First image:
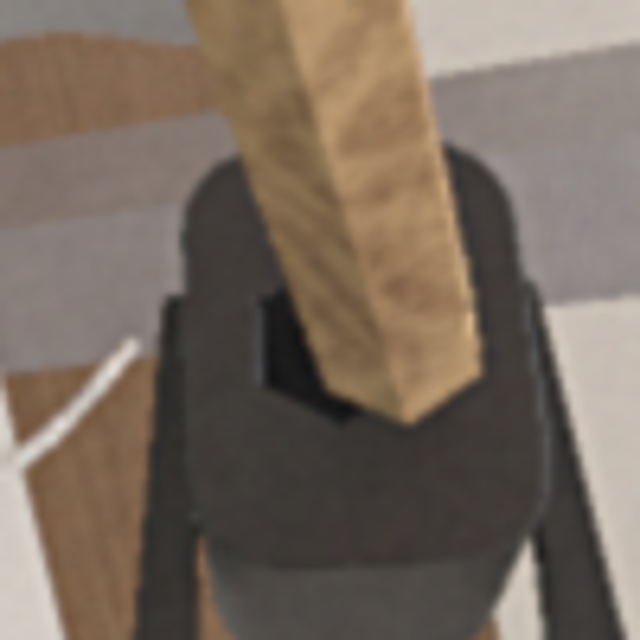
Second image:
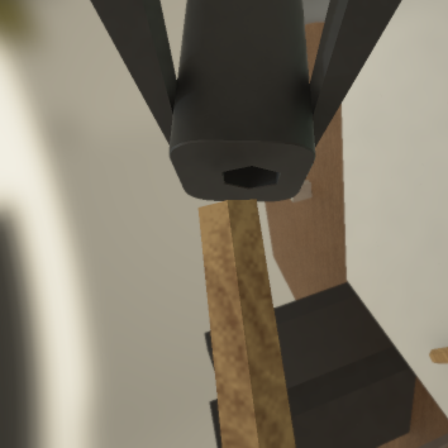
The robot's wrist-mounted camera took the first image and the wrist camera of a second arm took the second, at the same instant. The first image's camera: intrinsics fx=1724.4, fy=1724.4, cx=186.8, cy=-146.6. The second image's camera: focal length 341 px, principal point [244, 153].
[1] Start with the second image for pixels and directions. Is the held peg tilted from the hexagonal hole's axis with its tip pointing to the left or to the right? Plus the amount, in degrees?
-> 9 degrees left
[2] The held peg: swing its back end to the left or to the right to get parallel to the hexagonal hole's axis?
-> Left
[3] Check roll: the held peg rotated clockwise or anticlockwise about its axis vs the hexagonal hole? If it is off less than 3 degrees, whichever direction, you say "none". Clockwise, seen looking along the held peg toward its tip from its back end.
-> none
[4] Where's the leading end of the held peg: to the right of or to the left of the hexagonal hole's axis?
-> Left
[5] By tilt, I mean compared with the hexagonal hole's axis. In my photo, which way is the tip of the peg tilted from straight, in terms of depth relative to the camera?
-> Toward the camera
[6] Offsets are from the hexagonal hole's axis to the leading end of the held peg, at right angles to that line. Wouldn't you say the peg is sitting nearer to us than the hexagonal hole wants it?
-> Yes
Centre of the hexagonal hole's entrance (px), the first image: [333, 337]
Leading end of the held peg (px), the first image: [399, 339]
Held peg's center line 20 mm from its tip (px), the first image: [367, 227]
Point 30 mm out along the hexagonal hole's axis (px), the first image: [339, 206]
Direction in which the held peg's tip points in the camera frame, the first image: [0.21, 0.63, 0.74]
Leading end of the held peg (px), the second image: [227, 206]
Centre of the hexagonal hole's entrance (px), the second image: [250, 178]
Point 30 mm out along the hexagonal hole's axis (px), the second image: [250, 315]
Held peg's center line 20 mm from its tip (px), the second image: [240, 302]
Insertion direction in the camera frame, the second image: [0.01, -0.90, 0.43]
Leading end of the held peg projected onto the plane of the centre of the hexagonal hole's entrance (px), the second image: [229, 173]
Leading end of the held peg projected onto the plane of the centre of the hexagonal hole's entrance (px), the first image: [395, 368]
